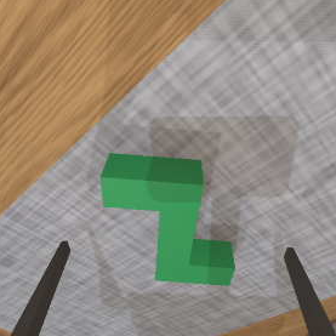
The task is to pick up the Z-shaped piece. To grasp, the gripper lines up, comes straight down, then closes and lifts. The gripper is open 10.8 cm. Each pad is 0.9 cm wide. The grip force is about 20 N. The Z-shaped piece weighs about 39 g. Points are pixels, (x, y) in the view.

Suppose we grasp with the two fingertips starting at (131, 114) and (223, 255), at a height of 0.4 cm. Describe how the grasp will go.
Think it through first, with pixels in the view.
Way in: a finger hits the Z-shaped piece at (231, 277).
Answer: A finger hits the Z-shaped piece on the way in.
